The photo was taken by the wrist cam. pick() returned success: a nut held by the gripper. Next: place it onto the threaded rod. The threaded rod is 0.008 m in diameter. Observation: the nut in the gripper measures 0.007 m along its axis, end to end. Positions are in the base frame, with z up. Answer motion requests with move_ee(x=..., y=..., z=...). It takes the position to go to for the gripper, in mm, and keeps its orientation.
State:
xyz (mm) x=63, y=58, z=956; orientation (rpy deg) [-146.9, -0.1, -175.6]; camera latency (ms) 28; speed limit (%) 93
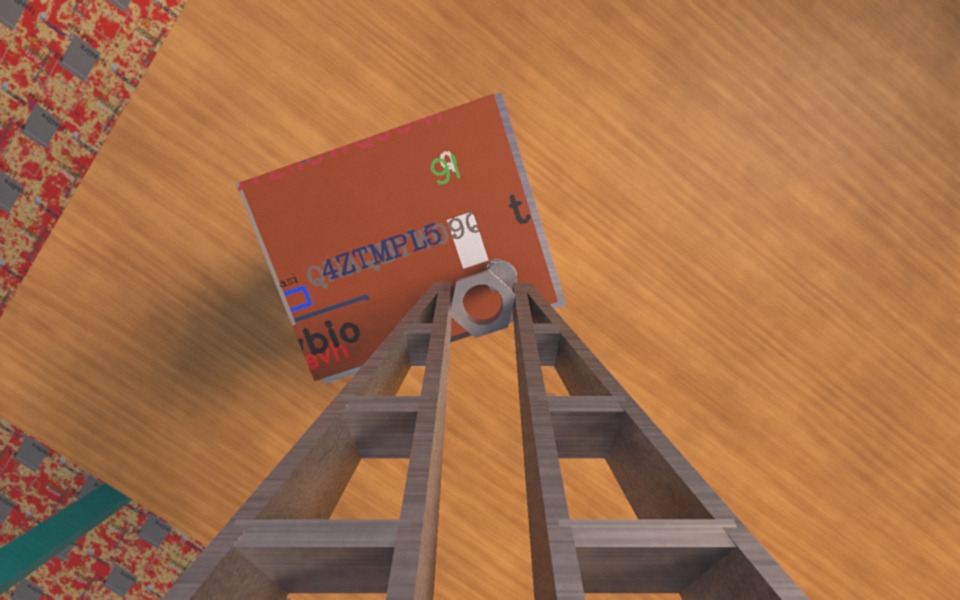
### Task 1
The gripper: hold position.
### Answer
move_ee(x=63, y=58, z=956)
